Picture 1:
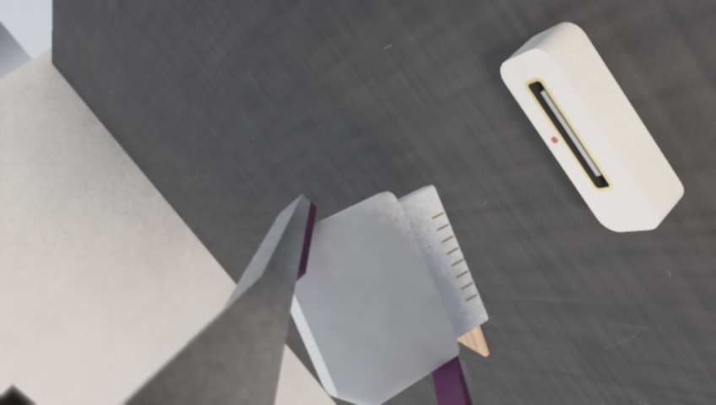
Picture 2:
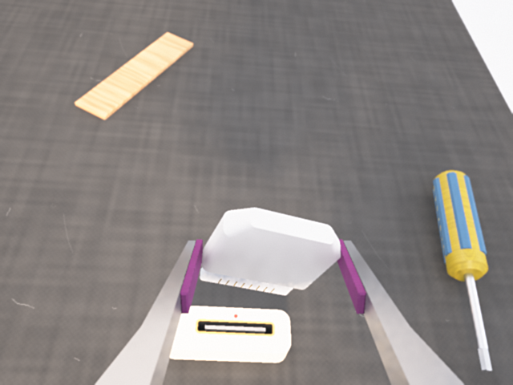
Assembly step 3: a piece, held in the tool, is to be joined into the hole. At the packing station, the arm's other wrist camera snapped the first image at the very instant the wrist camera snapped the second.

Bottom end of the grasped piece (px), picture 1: (456, 253)
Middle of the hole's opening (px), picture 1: (569, 136)
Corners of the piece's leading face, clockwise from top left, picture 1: (423, 186), (434, 184), (490, 320), (477, 318)
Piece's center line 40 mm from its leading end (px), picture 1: (310, 333)
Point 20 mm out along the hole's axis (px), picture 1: (522, 183)
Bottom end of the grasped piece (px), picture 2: (244, 282)
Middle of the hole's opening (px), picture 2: (235, 327)
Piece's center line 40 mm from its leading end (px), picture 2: (291, 227)
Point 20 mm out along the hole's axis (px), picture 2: (238, 309)
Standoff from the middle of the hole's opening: 46.9 mm
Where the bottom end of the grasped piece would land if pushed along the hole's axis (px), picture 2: (235, 330)
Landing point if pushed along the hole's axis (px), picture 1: (572, 135)

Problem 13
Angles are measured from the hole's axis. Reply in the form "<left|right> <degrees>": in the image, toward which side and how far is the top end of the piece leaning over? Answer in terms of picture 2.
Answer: right 16

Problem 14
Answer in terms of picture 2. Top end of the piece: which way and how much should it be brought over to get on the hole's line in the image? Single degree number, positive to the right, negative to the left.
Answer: -16°

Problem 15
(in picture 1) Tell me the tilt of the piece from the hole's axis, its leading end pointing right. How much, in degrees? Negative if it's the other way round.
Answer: 14
